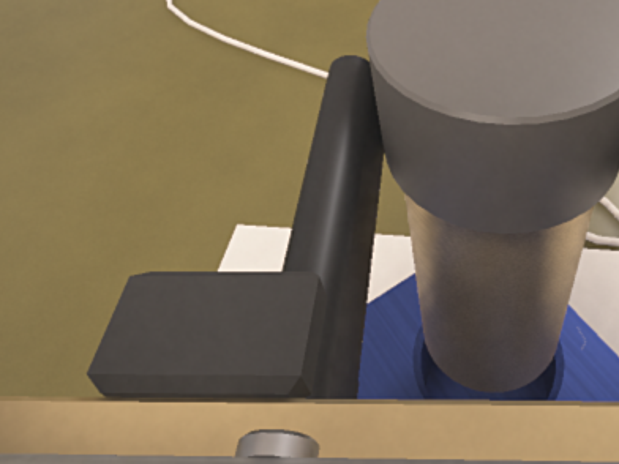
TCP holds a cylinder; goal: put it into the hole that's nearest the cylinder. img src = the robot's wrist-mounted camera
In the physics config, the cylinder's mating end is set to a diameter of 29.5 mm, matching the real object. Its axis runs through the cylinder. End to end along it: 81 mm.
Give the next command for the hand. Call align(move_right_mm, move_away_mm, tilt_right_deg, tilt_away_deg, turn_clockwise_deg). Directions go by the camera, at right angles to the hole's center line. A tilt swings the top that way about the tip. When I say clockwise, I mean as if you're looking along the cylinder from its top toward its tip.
align(-0.2, 0.1, 0, 0, 0)
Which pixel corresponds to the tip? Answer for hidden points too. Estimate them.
[490, 327]
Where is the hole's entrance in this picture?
[487, 355]
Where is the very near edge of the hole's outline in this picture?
[483, 427]
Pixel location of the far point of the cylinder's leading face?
[493, 276]
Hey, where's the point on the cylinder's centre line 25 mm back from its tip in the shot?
[493, 268]
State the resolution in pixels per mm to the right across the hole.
4.2
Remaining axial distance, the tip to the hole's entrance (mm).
16 mm
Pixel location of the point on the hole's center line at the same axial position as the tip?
[489, 326]
